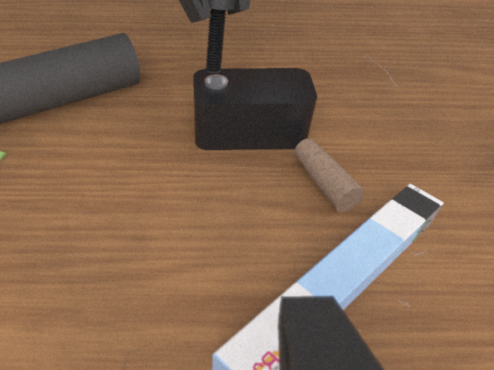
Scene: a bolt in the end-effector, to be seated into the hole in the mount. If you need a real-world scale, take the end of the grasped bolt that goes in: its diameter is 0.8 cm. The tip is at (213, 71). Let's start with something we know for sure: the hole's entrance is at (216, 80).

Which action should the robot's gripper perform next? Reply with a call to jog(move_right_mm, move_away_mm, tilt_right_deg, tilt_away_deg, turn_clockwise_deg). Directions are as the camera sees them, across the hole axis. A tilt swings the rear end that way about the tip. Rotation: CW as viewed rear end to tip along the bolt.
jog(1.7, -2.4, -4, -14, 0)
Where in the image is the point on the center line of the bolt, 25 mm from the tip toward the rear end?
(217, 13)
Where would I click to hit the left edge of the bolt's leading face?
(205, 70)
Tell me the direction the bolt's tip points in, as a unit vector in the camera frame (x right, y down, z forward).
[-0.08, 0.79, 0.61]
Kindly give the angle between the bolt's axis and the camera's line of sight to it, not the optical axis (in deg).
76 deg
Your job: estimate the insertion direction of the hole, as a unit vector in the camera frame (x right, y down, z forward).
[-0.01, 0.62, 0.79]
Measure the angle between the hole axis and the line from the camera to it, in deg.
60 deg
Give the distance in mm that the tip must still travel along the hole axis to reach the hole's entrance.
3.5 mm
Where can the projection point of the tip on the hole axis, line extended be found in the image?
(216, 73)
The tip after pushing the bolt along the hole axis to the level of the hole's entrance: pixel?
(212, 77)
